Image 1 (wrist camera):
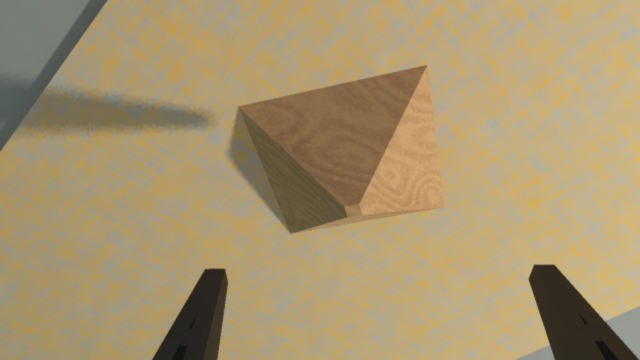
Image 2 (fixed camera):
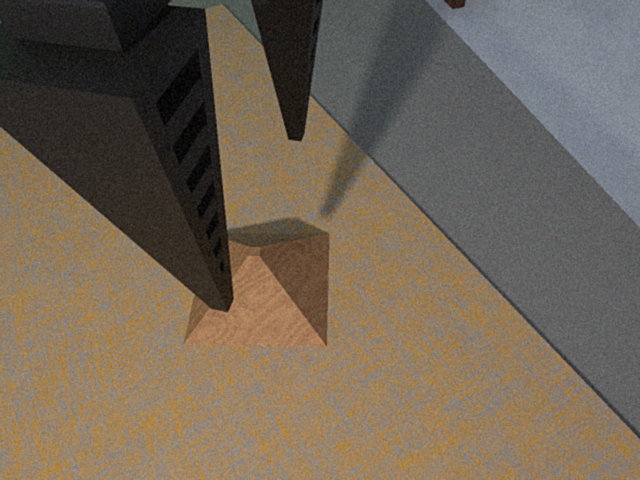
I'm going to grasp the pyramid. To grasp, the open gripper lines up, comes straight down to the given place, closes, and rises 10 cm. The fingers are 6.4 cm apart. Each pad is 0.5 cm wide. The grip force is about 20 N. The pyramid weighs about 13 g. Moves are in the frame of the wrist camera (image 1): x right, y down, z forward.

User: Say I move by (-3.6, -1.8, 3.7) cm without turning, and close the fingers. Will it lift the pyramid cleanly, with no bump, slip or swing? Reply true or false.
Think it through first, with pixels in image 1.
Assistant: Open fingertips: (125, 187) and (349, 184)
Their height above the table: 1.1 cm
Way in: a finger hits the pyramid at (351, 215).
Answer: false

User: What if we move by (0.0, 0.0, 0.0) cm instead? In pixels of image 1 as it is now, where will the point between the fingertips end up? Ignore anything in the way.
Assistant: (378, 274)
